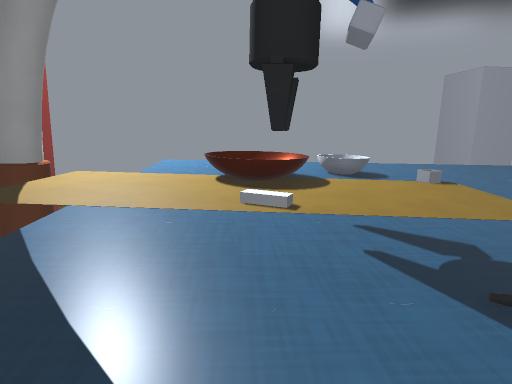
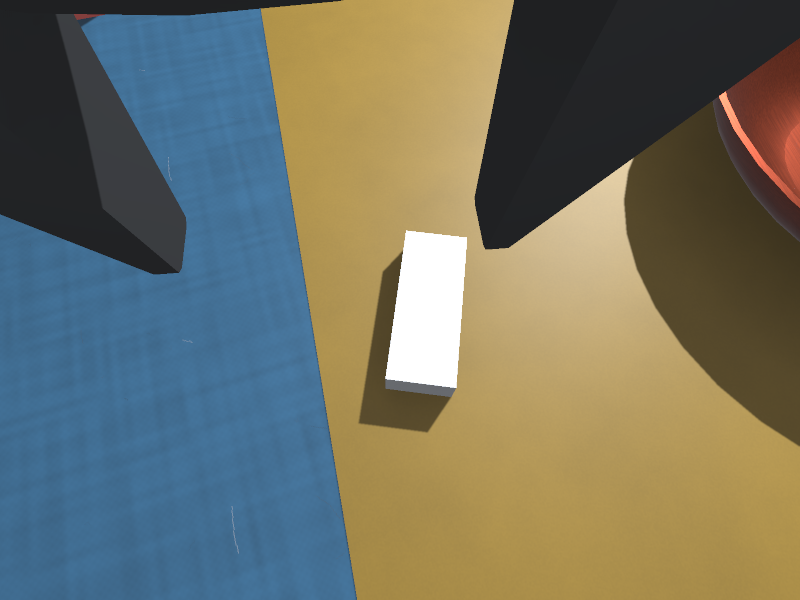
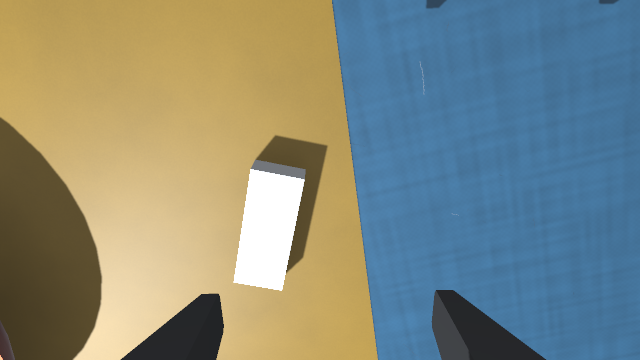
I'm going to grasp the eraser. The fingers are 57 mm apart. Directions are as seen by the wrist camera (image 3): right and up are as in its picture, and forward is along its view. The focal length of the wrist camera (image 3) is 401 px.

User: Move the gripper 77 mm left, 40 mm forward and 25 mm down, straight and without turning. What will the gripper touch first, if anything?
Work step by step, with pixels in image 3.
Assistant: Path of the gripper's tip: (327, 308) to (116, 342)
Height above the table: 86 mm to 58 mm
Nothing is in the way.
Answer: Nothing
